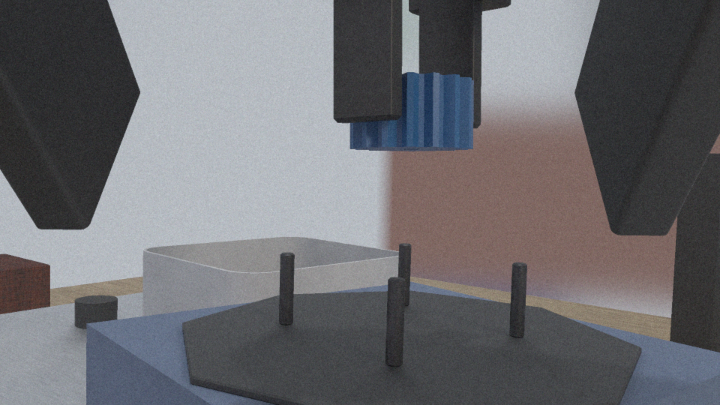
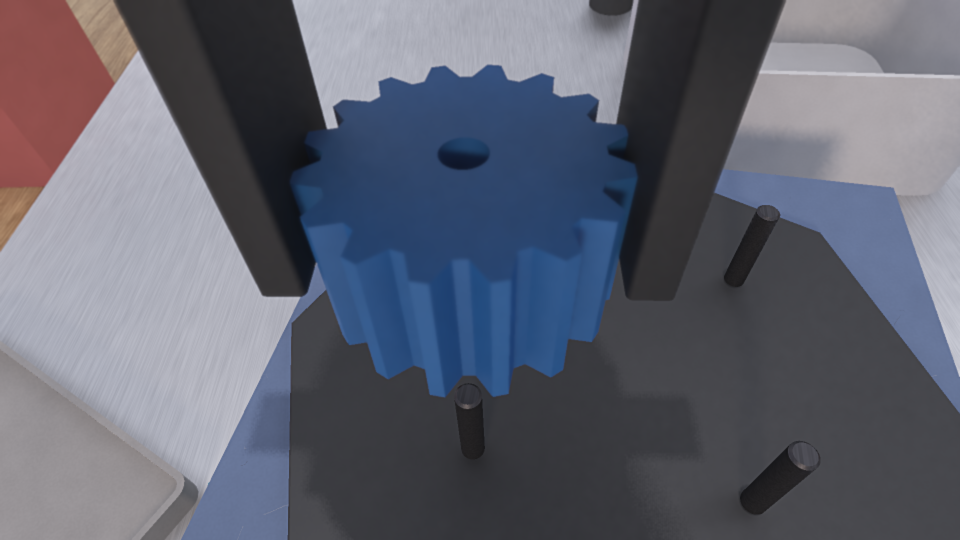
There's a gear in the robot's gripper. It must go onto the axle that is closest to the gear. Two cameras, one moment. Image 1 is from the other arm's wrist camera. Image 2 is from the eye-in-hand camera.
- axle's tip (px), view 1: (396, 278)
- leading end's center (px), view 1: (411, 149)
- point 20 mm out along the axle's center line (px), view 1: (398, 220)
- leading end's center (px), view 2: (470, 275)
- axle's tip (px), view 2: (467, 394)
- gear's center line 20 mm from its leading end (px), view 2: (464, 171)
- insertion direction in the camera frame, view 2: [0.03, 0.62, 0.78]
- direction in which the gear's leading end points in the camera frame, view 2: [0.03, 0.65, 0.76]
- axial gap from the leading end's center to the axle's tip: 44.3 mm
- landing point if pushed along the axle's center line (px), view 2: (479, 404)
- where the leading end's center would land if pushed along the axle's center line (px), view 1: (406, 278)

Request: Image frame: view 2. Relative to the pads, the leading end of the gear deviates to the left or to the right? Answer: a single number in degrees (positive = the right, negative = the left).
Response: 0

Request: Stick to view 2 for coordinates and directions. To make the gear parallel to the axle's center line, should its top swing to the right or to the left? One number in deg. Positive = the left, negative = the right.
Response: 0

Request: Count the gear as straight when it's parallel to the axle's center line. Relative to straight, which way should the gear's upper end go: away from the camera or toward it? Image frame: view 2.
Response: Its upper end should go toward the camera.

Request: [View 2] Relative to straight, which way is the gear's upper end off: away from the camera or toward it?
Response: Its upper end is off away from the camera.

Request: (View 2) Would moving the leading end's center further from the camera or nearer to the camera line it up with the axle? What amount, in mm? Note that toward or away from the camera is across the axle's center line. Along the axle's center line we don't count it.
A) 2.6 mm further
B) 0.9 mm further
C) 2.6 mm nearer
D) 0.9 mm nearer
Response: A

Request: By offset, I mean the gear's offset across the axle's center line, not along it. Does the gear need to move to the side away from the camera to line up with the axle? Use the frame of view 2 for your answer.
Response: Yes

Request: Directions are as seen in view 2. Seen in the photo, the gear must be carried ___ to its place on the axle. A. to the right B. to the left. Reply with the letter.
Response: B

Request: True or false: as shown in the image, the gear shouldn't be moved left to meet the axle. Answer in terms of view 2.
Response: False

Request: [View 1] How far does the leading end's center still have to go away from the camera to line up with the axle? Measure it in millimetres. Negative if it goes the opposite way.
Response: -0.6
